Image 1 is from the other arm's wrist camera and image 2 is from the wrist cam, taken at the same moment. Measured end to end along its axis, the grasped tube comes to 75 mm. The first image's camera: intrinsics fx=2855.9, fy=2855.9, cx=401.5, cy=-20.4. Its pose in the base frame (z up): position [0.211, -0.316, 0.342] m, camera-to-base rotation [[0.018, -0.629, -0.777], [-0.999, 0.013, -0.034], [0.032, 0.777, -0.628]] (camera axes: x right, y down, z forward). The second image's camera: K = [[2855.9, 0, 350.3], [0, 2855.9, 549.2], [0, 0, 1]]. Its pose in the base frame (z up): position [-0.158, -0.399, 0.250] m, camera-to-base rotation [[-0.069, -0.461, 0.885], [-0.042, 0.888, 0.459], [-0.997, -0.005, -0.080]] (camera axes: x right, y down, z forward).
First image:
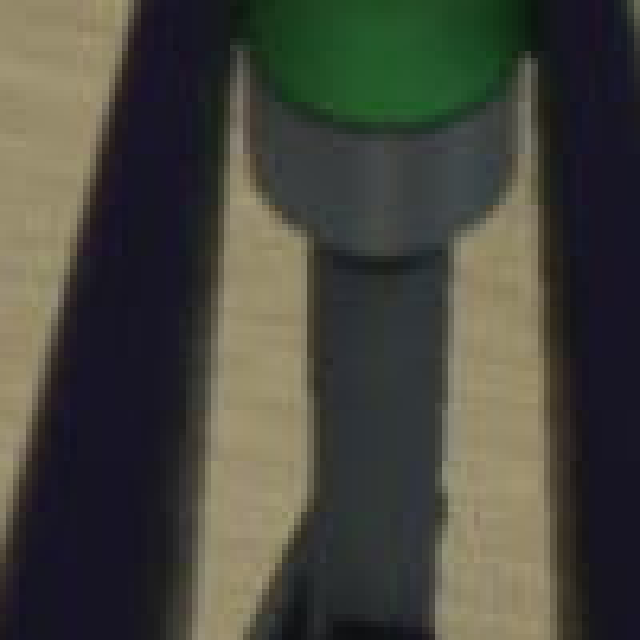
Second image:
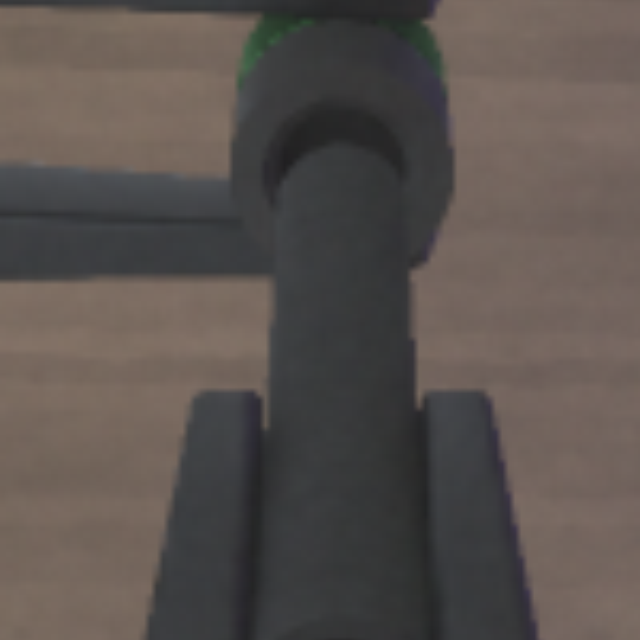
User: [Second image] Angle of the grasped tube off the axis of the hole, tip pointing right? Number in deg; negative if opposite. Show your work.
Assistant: Tip at [342, 206]
50 mm back along its center line: [341, 491]
If it were straight, that would be at [342, 490]
The difference has a component of 1.4 px left
At about 16.11 px/mm, that's 1.4 / 16.11 = 0.1 mm
Its back end leans asin(0.1 / 50) = 0° that way
So: 0
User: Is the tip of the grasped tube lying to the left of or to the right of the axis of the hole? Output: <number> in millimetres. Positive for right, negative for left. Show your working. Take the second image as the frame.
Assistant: Tip at [342, 206], hole at [341, 174]
Gap along the axis ≈ 7.3 mm
Pushed straight in, it lands at [342, 174]
Its miss has a component of 0.2 px right
Scale that way ≈ 12.52 px/mm
Offset = 0.2 / 12.52 = 0.0 mm
So: 0.0
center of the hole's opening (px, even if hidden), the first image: [382, 146]
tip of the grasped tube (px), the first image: [381, 214]
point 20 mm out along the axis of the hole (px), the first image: [379, 325]
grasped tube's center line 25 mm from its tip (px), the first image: [377, 423]
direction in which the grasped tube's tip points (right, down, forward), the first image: [0.02, -0.68, -0.73]
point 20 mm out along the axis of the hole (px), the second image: [342, 267]
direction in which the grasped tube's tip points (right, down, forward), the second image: [0.00, -0.46, 0.89]
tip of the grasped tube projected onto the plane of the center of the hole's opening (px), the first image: [382, 145]
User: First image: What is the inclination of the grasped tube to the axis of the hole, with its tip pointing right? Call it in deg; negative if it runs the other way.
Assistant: 0
